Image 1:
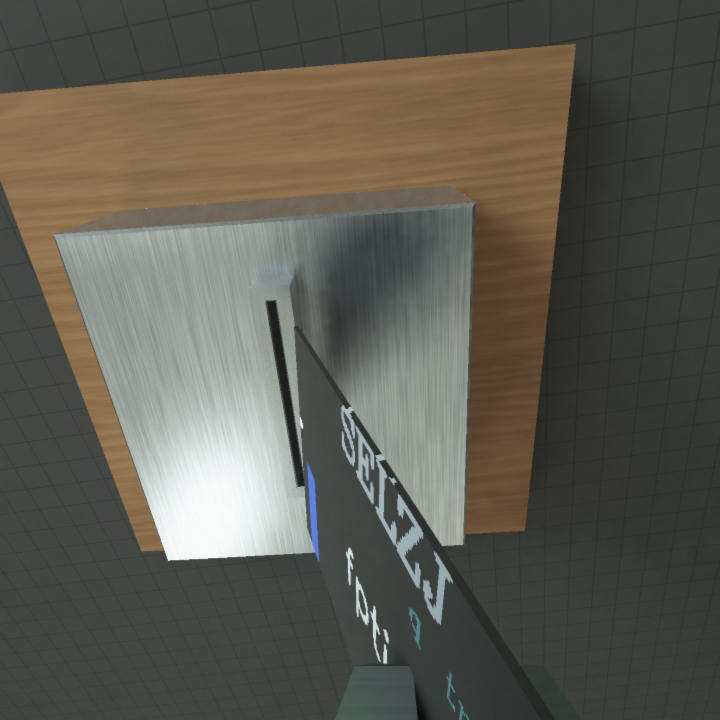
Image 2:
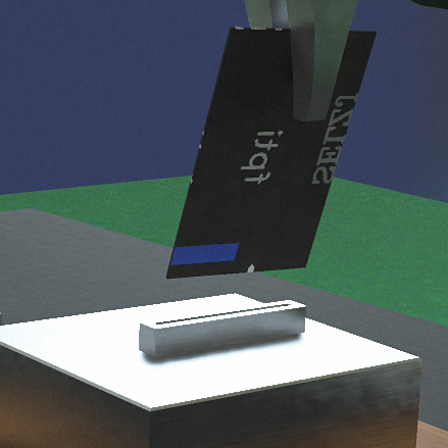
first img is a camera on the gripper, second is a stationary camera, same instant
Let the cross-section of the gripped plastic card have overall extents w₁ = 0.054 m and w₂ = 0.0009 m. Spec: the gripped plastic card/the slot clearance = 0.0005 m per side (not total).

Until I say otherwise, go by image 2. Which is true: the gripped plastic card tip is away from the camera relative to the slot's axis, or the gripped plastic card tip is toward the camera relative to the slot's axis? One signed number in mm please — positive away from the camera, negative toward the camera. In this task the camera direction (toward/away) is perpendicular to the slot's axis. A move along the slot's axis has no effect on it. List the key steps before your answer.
Image 2: tip at [237, 272], slot at [225, 313]
Image 1: tip at [302, 436], slot at [287, 403]
Let g be the gap along the axis, d the offset away from image 2's camera, and s the offset to the right in image 2
s ≈ 3.4 mm
In image 2 it looks 13.5 mm out along the axis: 0.97 g + 0.25 d = 13.5
In image 1 it looks 5.3 mm across the axis (right is positive): -0.95 d + 0.31 s = 5.3
Solving: g = 15.1 mm, d = -4.5 mm
Answer: -4.5
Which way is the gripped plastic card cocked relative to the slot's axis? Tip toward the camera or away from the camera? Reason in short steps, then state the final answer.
If it were straight, the gripped plastic card would be seen about 77° from end-on
It's seen about 62° from end-on
Its rear end leans 77 - 62 = 15° toward the camera, so its tip points away from the camera
Answer: Away
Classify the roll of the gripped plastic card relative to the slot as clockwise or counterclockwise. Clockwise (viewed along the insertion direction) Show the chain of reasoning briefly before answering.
Across its tip, its midline runs from [170, 278] to [301, 267]
Matched to the slot, that would run from [173, 281] to [298, 264]
So it's rolled about 4° clockwise
Answer: Clockwise
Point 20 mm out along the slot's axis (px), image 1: [275, 451]
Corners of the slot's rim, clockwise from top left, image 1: [266, 303], [275, 303], [304, 486], [297, 486]
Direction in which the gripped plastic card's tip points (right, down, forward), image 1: [-0.33, -0.40, 0.86]
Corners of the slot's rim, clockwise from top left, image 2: [155, 323], [287, 303], [290, 305], [159, 324]
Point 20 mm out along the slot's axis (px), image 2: [227, 254]
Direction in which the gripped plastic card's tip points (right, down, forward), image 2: [-0.30, 0.82, 0.49]
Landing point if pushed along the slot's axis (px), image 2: [235, 317]
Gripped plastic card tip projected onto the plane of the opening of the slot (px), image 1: [309, 402]
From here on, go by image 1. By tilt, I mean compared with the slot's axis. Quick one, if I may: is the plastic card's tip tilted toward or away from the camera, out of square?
Away
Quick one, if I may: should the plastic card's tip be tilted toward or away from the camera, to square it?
Toward
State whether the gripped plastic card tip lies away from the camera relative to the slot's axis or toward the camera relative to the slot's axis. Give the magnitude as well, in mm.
1.7 mm toward
